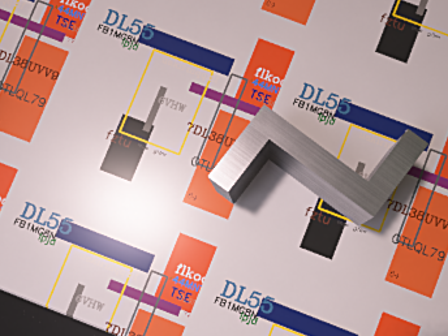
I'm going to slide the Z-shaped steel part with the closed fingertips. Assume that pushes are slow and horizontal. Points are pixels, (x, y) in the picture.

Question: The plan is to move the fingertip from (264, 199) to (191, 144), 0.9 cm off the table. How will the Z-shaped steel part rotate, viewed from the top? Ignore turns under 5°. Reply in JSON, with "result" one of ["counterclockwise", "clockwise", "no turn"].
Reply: {"result": "clockwise"}
